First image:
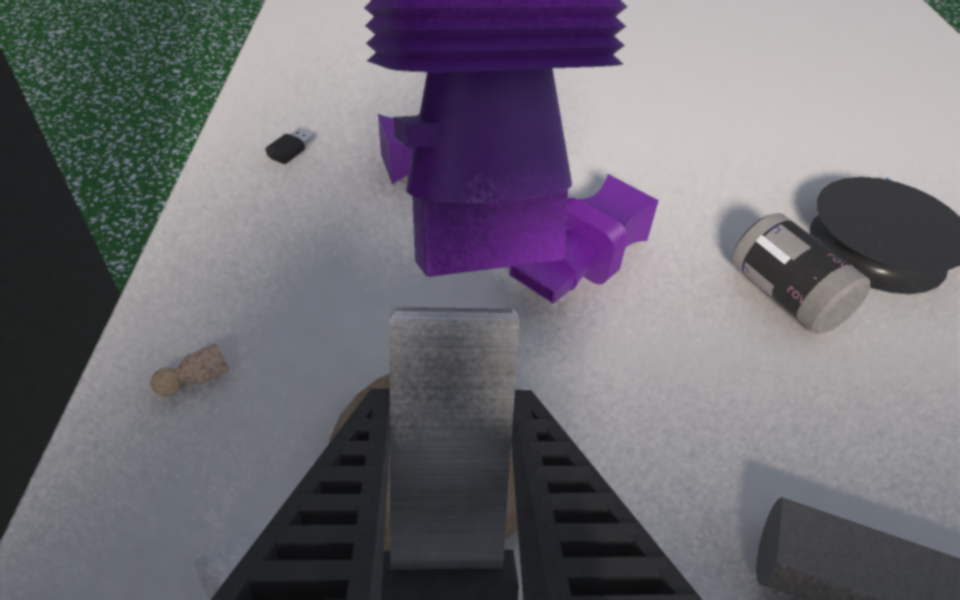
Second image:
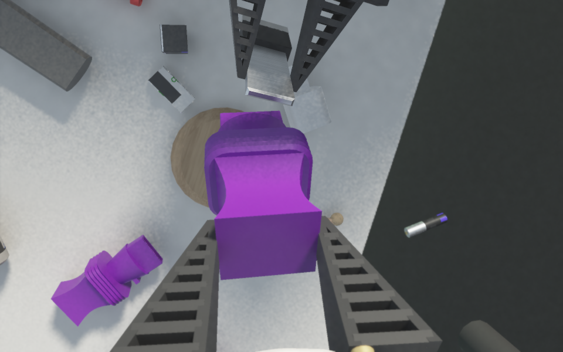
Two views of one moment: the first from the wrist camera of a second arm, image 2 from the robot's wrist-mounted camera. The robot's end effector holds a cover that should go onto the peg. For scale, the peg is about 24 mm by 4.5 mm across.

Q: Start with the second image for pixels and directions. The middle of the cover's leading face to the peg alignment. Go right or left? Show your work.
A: Leading end at (250, 120), peg at (270, 97)
Gap along the axis ≈ 6.3 mm
Pushed straight on, it lands at (250, 113)
Its miss has a component of 21.0 px left
Scale that way ≈ 2.04 px/mm
Offset = 21.0 / 2.04 = 10.3 mm
Answer: right

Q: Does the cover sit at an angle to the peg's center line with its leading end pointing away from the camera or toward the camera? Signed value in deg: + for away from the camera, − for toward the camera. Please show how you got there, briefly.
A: Leading end at (250, 120)
50 mm back along its center line: (259, 183)
If it were straight, that would be at (252, 186)
The difference has a component of 2.3 px toward the camera
At about 1.97 px/mm, that's 2.3 / 1.97 = 1.2 mm
Its back end leans asin(1.2 / 50) = 1° that way, so its leading end points away from the camera
Answer: 1

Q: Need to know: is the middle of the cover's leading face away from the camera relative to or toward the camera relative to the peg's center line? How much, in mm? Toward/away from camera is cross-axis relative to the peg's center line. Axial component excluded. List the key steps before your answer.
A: The second image: leading end at (250, 120), peg at (270, 97)
The first image: leading end at (490, 261), peg at (454, 309)
Let g be the gap along the axis, d the offset away from the second image's camera, and s the offset to the right in the second image
s ≈ -10.3 mm
In the second image it looks 9.5 mm out along the axis: 0.47 g + 0.88 d + 0.05 s = 9.5
In the first image it looks 9.9 mm out along the axis: 0.93 g + 0.34 d - 0.13 s = 9.9
Solving: g = 6.3 mm, d = 8.0 mm
Answer: away, 8.0 mm

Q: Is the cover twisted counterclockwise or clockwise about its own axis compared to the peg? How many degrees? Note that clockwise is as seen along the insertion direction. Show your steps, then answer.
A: Across its leading end, its midline runs from (220, 121) to (280, 118)
Matched to the peg, that would run from (221, 114) to (278, 125)
So it's rolled about 16° counterclockwise
Answer: counterclockwise, 16°

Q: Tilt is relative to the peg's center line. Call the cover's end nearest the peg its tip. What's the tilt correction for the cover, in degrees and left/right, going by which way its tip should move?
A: 3° right

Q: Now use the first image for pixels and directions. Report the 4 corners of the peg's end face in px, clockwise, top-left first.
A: (396, 306), (511, 308), (513, 313), (395, 311)

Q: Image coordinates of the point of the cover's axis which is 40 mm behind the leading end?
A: (490, 48)

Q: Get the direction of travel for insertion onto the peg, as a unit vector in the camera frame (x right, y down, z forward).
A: [-0.04, 0.94, 0.35]

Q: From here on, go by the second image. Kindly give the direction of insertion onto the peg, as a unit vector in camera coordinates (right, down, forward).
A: [-0.07, -0.63, 0.78]

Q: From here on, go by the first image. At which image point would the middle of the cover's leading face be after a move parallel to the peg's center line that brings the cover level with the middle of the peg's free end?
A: (488, 290)
